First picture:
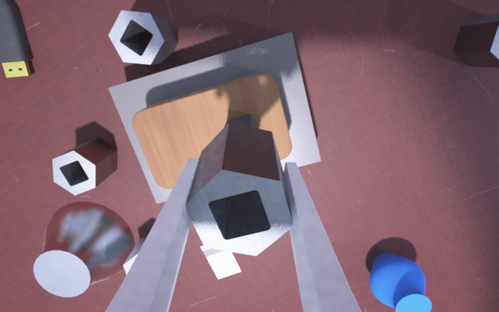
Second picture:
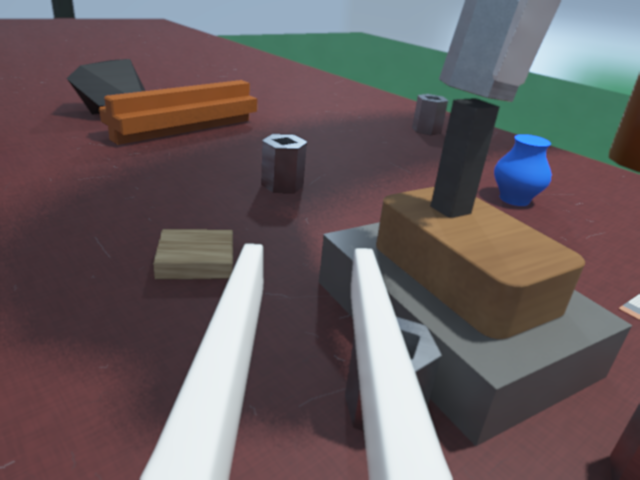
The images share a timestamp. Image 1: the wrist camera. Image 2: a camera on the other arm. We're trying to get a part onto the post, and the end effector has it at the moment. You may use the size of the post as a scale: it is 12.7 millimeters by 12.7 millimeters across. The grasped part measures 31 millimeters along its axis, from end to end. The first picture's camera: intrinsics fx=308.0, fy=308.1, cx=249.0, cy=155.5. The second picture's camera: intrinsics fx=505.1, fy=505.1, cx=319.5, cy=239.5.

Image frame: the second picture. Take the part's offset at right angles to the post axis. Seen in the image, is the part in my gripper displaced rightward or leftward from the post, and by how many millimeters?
Leftward, 1.6 mm
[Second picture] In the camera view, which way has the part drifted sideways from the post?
To the left
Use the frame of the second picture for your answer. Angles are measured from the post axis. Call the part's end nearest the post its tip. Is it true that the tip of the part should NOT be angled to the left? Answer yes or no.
yes
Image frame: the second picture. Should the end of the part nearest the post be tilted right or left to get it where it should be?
right
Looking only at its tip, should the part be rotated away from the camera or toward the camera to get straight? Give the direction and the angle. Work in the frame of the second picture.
Away from the camera, 6°
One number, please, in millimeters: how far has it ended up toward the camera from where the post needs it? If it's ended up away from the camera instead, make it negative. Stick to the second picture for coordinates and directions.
-1.3 mm
